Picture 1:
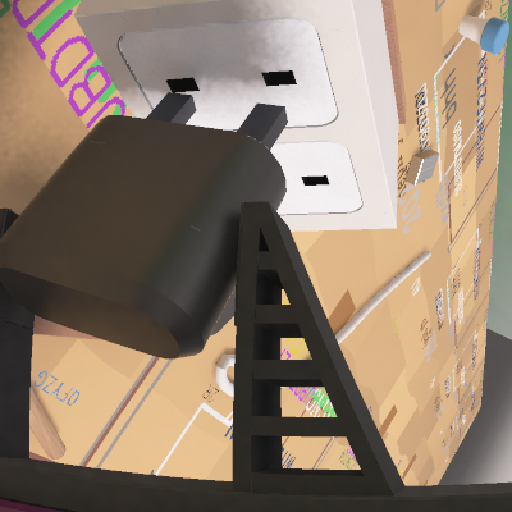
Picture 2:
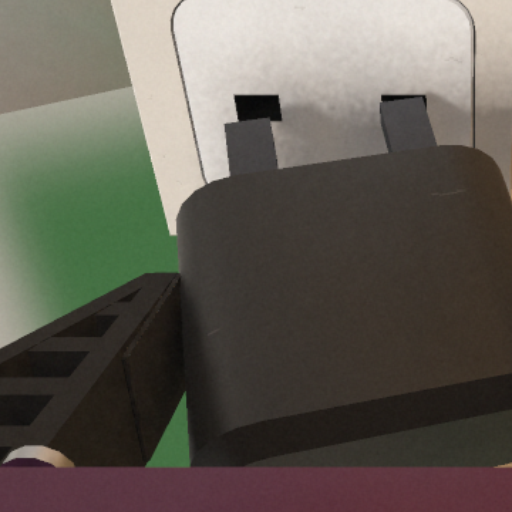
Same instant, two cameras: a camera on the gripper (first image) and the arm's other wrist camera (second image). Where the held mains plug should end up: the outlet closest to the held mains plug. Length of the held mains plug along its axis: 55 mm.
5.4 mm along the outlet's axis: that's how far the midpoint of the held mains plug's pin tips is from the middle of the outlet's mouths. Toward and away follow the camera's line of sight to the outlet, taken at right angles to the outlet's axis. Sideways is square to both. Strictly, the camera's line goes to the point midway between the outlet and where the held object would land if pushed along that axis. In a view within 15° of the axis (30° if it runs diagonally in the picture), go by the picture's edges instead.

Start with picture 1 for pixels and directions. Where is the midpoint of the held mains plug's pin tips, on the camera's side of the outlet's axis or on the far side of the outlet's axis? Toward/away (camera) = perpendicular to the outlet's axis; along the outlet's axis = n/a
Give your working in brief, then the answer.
Picture 1: tip at [226, 105], outlet at [229, 81]
Picture 2: tip at [325, 118], outlet at [331, 108]
Let g be the gap along the axis, d the offset away from picture 1's camera, and s the offset to the right in picture 1
s ≈ 0.5 mm
In picture 1 it looks 4.9 mm out along the axis: 0.78 g + 0.63 d = 4.9
In picture 2 it looks 1.6 mm out along the axis: 0.46 g - 0.88 d - 0.08 s = 1.6
Solving: g = 5.5 mm, d = 1.0 mm
So: far side
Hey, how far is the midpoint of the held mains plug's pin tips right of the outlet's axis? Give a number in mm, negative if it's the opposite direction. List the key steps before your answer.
Tip at [226, 105], outlet at [229, 81]
Gap along the axis ≈ 5.4 mm
Pushed straight in, it lands at [231, 85]
Its miss has a component of 2.2 px right
Scale that way ≈ 4.63 px/mm
Offset = 2.2 / 4.63 = 0.5 mm
So: 0.5
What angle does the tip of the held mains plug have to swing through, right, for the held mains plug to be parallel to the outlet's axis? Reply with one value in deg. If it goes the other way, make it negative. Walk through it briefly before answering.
Tip at [226, 105]
50 mm back along its center line: [97, 288]
If it were straight, that would be at [187, 337]
The difference has a component of 94.3 px left
At about 5.83 px/mm, that's 94.3 / 5.83 = 16.2 mm
Its tail end leans asin(16.2 / 50) = 19° that way, so its tip points right
So: -19
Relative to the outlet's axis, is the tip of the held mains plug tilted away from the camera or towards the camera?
away
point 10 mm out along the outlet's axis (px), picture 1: [221, 119]
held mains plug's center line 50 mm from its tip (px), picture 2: [388, 418]
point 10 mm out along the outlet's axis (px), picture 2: [322, 140]
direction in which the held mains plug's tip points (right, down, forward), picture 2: [-0.23, -0.79, 0.57]
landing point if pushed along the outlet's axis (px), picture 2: [330, 101]
